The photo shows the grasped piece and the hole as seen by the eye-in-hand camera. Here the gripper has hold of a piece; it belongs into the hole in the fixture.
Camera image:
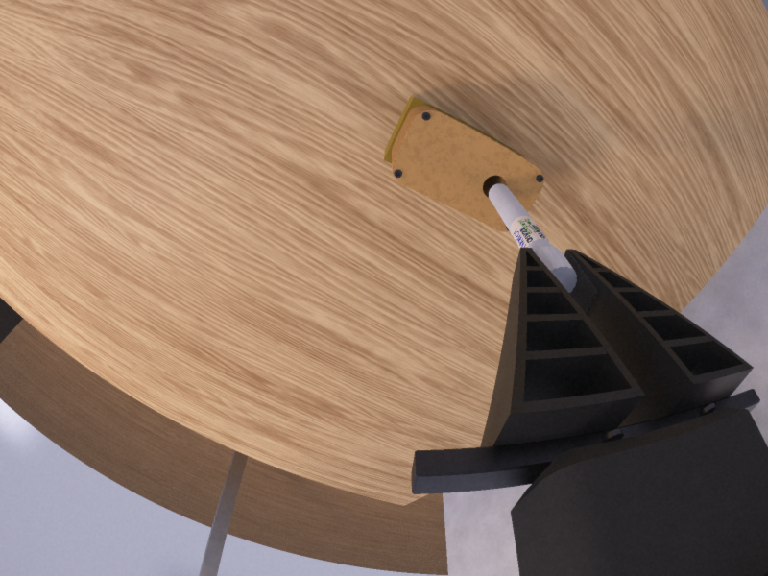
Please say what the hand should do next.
Swing the piece's rear end 4° toward the top of the picture, pivoting on its leading end. Move the piece 1.1 mm left and 2.0 mm toward the top of the picture. Then slide it straight in.
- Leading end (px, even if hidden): (498, 193)
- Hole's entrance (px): (494, 187)
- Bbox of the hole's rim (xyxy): [482, 175, 506, 199]
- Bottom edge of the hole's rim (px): (493, 199)
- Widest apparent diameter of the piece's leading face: 19 px
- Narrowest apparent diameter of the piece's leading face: 18 px
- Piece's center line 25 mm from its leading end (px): (511, 211)
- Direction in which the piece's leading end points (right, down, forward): [0.01, -0.61, 0.79]
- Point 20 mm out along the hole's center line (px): (504, 198)
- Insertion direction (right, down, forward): [0.02, -0.55, 0.84]
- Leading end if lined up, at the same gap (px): (497, 189)
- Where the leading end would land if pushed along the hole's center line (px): (496, 190)
